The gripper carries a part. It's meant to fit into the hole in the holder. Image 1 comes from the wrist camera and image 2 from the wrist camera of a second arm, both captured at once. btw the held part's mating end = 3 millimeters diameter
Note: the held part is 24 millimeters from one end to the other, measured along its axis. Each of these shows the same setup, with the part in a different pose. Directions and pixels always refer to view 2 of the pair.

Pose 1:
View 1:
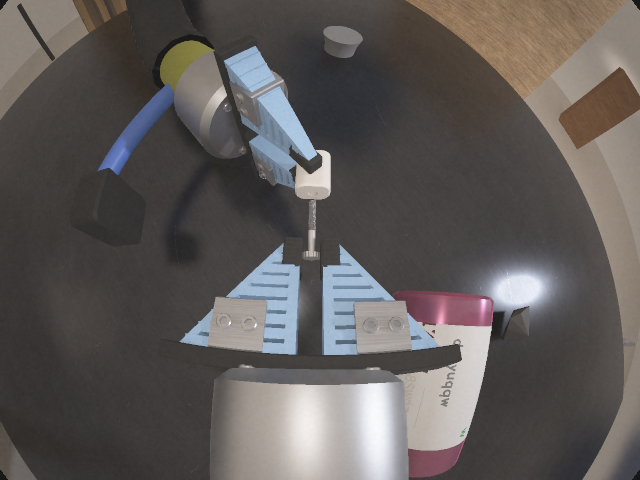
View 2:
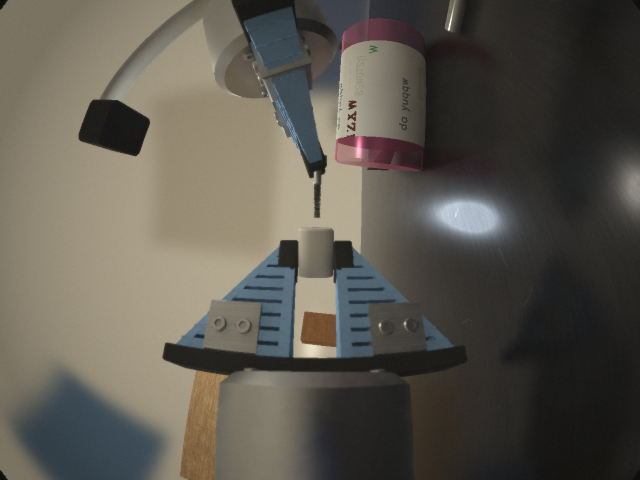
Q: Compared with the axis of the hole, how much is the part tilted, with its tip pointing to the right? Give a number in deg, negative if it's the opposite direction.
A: 0

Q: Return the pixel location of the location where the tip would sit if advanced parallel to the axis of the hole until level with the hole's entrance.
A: (316, 227)

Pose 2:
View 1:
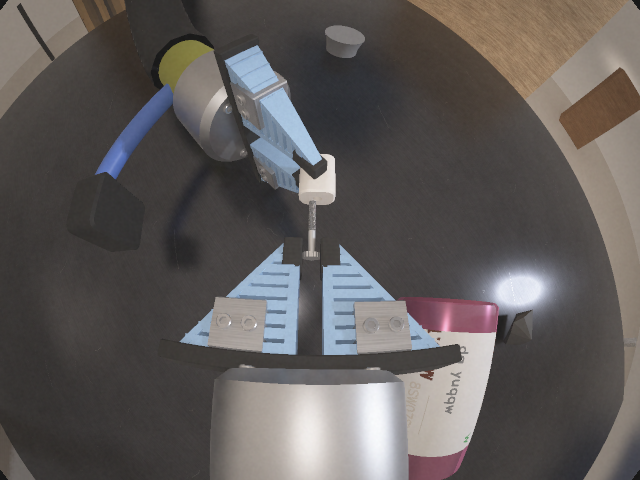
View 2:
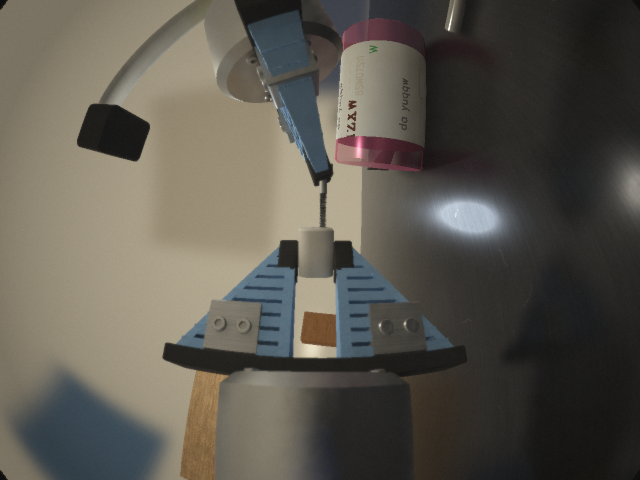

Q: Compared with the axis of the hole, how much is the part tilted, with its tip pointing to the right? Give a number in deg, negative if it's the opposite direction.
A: 0

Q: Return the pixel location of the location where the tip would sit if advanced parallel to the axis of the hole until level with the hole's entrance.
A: (322, 228)

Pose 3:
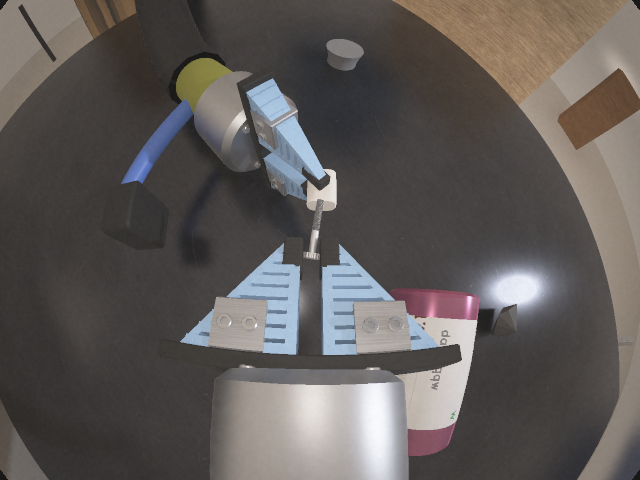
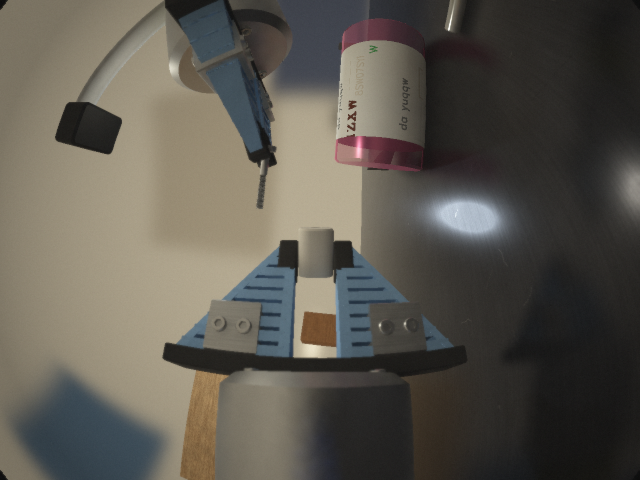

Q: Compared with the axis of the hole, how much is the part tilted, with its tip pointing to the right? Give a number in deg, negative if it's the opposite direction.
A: -7

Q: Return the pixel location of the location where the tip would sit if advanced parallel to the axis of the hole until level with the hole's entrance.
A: (259, 227)

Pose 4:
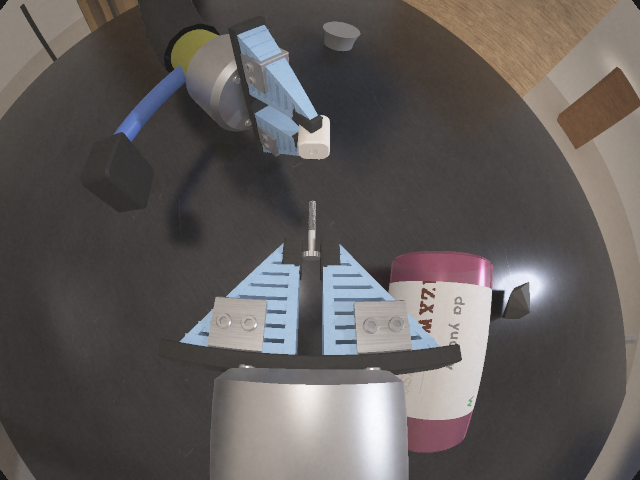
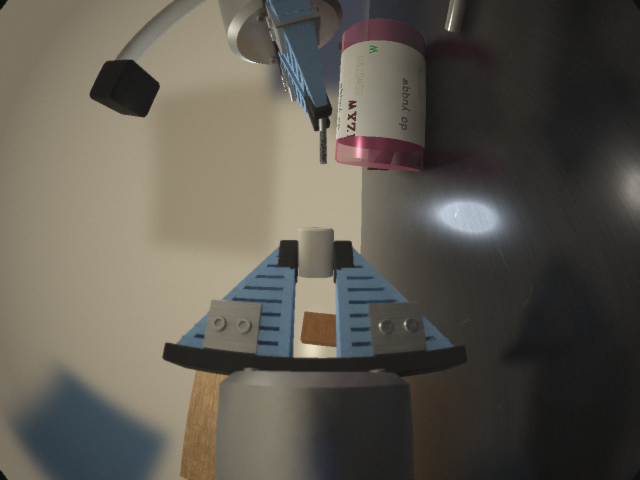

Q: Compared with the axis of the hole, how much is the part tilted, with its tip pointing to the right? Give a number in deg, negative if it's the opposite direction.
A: +1

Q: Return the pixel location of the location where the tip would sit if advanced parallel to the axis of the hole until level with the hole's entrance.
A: (322, 227)
